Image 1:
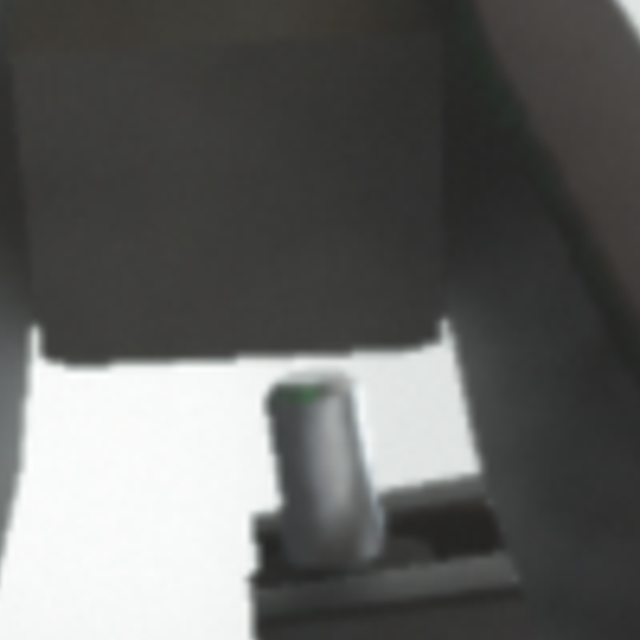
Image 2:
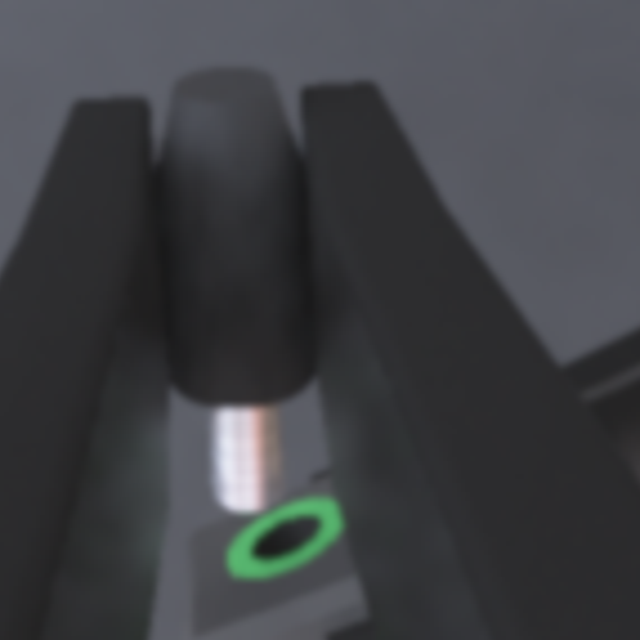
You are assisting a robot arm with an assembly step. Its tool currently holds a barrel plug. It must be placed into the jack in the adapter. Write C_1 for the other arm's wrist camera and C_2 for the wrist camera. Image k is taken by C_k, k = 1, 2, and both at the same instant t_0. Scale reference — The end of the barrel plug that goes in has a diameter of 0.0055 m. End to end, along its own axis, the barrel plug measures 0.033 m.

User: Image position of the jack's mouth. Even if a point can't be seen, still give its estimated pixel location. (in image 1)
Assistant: (216,278)

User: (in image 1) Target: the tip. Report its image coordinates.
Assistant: (308,376)

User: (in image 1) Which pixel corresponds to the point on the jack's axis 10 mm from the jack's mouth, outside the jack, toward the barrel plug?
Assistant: (225,432)

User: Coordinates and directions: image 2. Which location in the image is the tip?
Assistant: (251,498)

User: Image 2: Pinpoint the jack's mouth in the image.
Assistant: (286,537)

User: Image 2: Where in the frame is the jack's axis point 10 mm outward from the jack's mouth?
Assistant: (233,434)

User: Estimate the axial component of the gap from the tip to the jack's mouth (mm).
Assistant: 6.6

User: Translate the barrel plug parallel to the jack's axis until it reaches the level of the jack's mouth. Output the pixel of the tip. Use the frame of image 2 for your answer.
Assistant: (286,567)

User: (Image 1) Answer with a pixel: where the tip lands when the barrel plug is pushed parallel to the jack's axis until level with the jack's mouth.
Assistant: (304,273)

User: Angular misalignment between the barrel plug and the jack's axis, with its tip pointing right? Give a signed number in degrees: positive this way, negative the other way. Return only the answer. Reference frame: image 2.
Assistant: -19

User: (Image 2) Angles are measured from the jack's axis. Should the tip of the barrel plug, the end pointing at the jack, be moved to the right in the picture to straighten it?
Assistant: Yes

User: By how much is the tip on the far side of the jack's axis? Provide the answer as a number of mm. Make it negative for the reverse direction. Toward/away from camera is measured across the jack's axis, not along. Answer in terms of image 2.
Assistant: -4.6

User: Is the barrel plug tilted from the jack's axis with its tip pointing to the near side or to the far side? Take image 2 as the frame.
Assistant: far side
